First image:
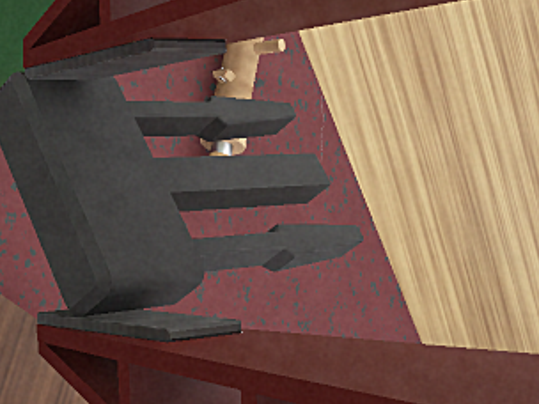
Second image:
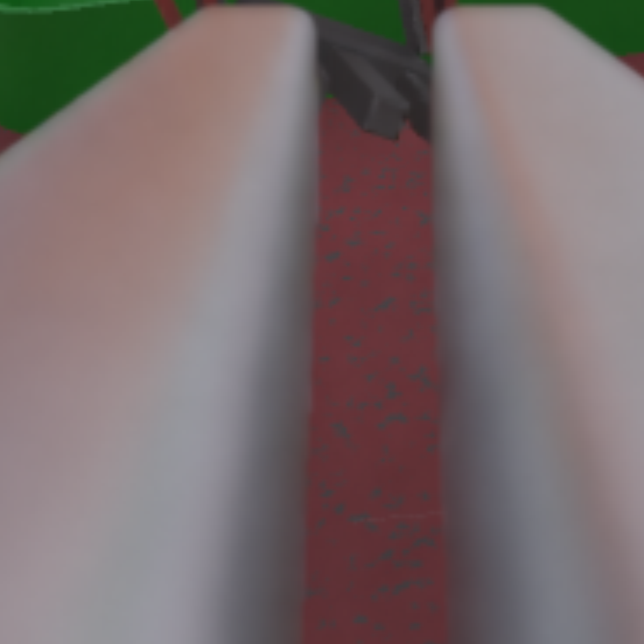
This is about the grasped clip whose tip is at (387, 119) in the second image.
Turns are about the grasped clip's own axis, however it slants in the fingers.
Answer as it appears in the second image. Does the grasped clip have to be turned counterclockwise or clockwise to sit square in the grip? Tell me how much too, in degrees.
Counterclockwise, 30.2°
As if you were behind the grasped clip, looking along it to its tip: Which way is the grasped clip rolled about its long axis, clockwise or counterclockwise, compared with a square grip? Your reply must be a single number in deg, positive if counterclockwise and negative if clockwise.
+30.2
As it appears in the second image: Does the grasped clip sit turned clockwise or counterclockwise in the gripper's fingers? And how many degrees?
Clockwise, 30.2°
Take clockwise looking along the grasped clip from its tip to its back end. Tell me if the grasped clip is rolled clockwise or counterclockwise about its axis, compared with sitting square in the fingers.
Clockwise
